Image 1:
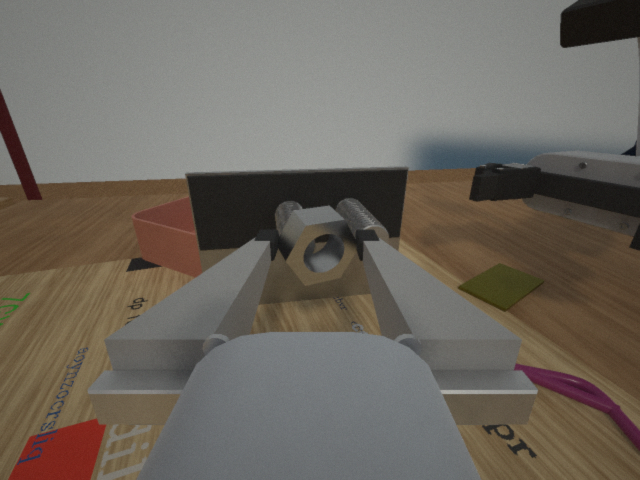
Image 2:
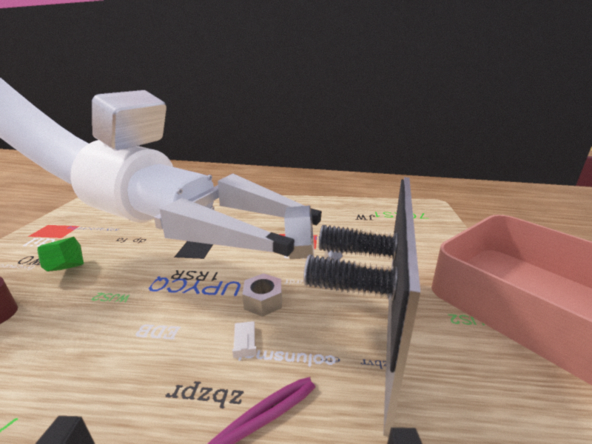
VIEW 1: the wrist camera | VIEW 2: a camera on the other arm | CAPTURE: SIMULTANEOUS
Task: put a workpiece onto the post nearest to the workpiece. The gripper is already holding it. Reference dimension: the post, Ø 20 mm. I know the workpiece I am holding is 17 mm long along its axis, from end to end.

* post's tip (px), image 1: [297, 246]
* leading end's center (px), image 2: [312, 231]
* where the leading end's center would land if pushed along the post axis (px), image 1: [309, 233]
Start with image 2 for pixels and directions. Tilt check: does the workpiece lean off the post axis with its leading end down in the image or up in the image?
up
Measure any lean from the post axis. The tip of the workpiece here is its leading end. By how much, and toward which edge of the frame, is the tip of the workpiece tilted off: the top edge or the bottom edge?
11° toward the top edge
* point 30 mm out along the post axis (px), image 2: [281, 232]
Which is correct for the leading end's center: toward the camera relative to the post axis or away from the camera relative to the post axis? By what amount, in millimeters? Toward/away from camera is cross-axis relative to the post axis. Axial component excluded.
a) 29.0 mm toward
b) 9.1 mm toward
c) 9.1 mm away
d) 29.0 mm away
b
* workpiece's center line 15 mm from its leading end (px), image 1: [322, 251]
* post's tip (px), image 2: [321, 237]
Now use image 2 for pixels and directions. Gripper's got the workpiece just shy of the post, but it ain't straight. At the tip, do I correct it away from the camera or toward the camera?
Toward
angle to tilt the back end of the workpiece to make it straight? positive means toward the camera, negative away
-9°
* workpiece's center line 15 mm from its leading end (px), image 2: [290, 232]
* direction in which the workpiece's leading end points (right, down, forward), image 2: [0.99, -0.07, -0.09]
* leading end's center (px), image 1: [310, 237]
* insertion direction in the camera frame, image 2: [0.96, 0.11, -0.25]
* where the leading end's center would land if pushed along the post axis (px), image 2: [319, 232]
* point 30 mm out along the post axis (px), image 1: [305, 276]
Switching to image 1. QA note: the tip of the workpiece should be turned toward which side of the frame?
Right
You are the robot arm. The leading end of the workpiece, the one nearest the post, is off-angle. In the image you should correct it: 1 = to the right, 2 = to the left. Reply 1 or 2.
1
